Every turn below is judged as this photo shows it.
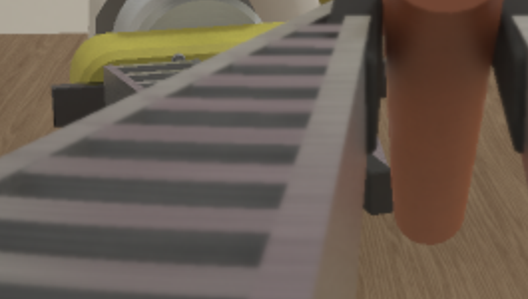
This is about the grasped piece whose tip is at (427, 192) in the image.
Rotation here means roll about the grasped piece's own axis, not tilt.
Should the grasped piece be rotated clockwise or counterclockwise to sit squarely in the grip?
Clockwise
